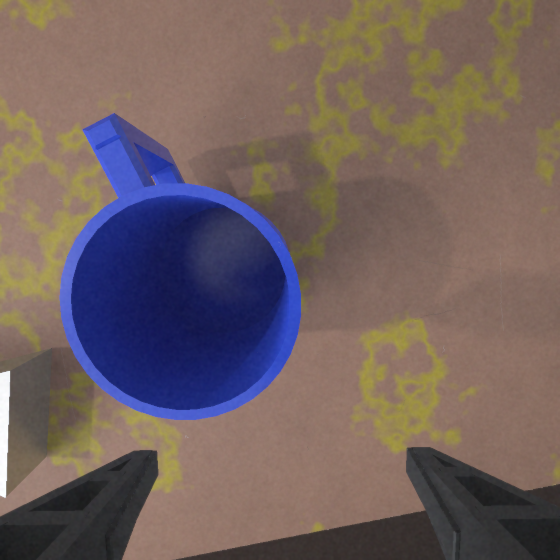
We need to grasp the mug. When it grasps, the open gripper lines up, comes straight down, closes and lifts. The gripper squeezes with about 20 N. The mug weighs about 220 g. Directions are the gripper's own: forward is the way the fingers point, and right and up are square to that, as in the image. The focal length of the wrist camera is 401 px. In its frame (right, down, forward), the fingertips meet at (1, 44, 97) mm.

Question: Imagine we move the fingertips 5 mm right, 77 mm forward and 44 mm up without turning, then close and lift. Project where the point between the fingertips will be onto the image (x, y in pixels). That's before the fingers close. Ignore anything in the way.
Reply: (292, 254)

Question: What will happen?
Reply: It's held firmly, and lifts cleanly.

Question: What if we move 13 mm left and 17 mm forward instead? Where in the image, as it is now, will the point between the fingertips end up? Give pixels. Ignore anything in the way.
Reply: (236, 426)

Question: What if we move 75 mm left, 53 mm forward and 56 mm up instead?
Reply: (67, 229)
